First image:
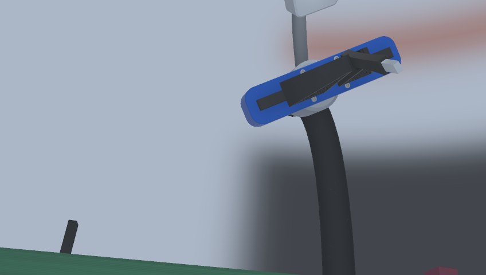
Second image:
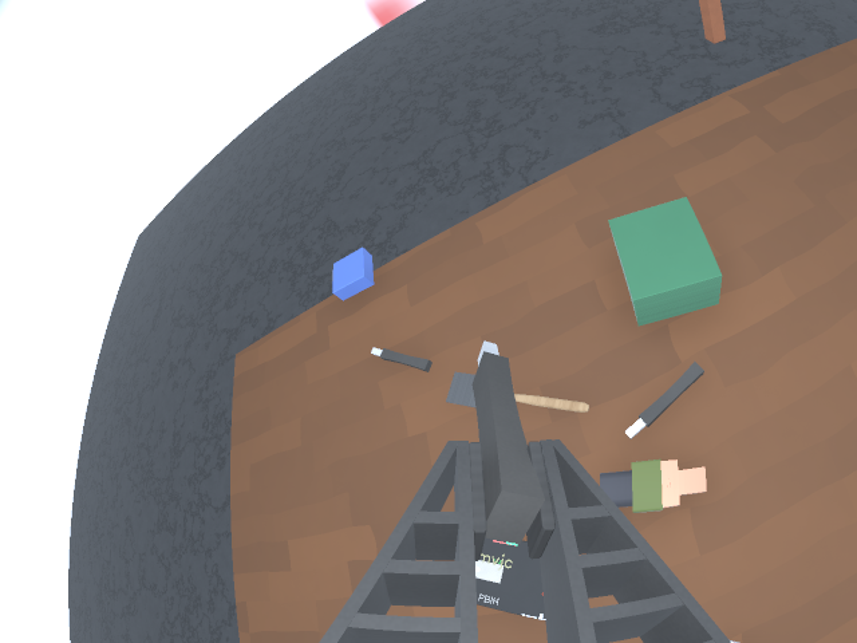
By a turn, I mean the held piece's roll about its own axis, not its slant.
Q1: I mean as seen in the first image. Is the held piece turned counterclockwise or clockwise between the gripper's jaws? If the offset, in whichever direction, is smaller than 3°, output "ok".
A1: Counterclockwise
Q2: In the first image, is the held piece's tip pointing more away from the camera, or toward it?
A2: Toward
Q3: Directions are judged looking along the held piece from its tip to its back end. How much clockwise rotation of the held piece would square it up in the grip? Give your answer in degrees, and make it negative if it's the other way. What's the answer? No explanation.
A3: +15.2
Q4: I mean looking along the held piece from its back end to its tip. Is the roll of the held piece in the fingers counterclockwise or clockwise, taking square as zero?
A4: Clockwise
